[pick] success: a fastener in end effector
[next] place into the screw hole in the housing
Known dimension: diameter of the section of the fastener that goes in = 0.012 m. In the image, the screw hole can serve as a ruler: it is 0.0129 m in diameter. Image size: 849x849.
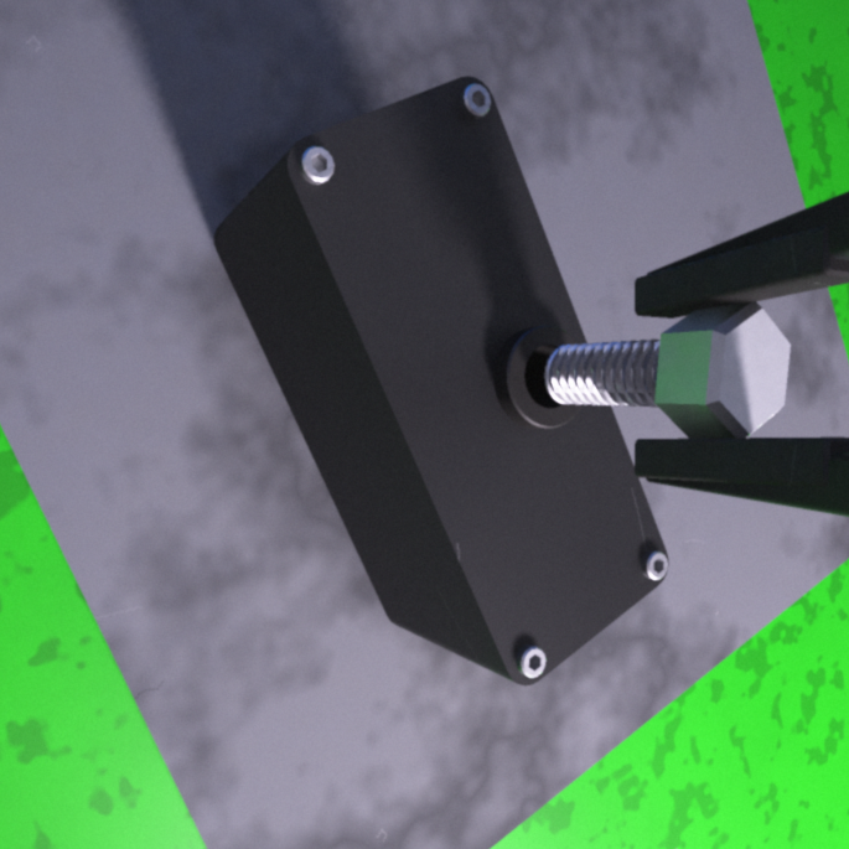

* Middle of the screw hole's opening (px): (550,376)
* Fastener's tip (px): (565,374)
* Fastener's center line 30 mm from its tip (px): (722,372)
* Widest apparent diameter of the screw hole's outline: 64 px
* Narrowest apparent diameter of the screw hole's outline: 50 px
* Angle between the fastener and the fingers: 8.6°
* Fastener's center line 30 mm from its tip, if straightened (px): (713,355)
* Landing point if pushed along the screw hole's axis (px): (551,376)

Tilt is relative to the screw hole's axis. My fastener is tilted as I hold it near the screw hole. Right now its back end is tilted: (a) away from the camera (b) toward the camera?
a

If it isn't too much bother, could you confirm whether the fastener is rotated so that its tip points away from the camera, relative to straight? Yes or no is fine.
No

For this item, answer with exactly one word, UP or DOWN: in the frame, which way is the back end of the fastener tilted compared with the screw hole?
DOWN

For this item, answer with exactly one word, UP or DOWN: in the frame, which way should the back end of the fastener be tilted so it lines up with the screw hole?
UP

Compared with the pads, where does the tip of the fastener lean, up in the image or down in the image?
Up
